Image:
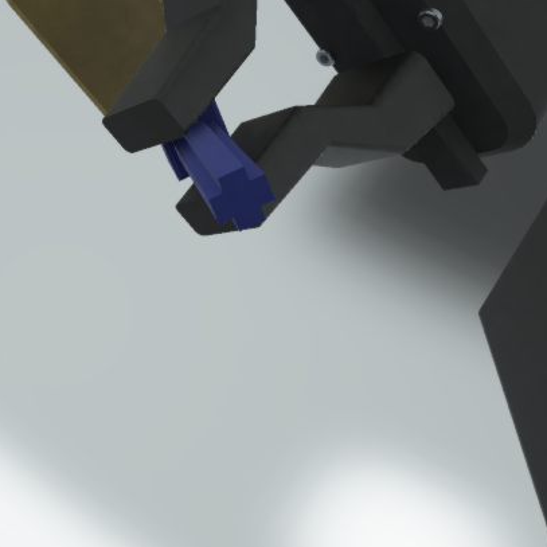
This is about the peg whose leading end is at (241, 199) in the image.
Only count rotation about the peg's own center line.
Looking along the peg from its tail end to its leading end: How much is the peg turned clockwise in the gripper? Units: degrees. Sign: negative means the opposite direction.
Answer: -16

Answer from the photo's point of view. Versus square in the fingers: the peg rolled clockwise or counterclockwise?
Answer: clockwise

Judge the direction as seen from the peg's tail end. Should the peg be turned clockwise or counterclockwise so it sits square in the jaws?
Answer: clockwise
